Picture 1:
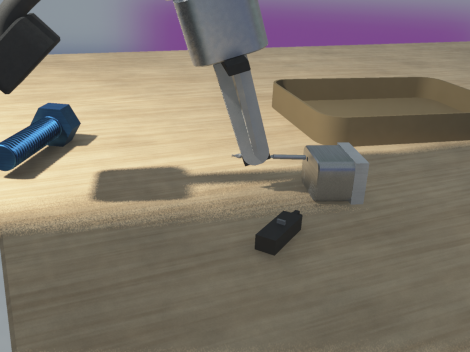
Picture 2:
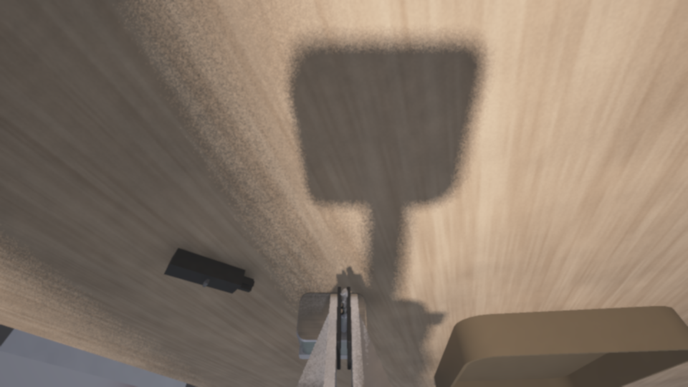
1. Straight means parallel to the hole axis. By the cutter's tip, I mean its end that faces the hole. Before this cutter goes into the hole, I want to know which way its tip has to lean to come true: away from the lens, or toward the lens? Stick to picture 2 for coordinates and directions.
Toward the lens
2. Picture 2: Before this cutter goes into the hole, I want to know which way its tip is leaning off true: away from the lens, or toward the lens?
Away from the lens
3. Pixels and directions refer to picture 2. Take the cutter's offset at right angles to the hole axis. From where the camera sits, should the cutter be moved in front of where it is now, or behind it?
behind
